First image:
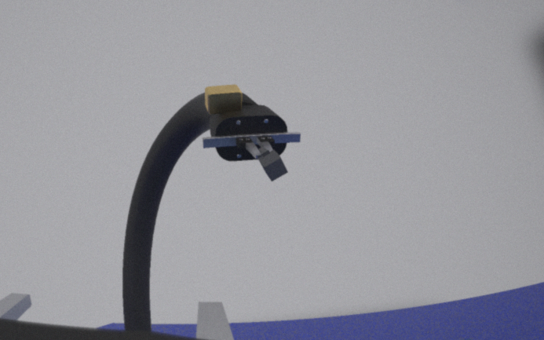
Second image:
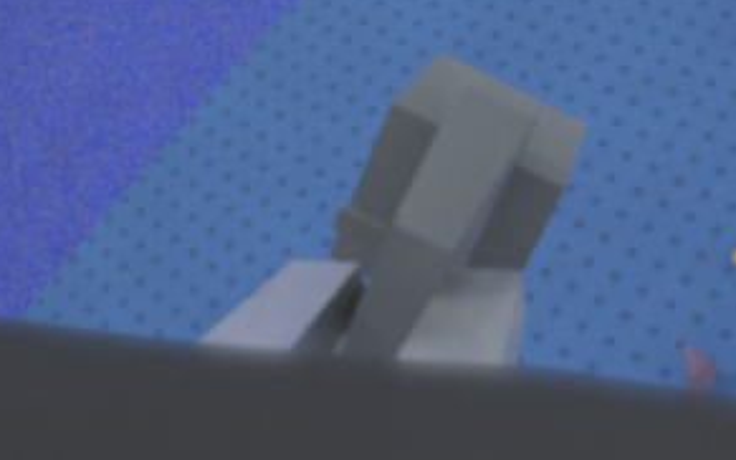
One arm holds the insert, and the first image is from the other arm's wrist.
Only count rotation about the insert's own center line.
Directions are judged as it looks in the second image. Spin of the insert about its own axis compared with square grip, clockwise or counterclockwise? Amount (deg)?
clockwise, 28°
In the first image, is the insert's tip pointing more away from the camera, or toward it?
toward
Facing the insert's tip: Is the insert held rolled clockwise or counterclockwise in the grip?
counterclockwise
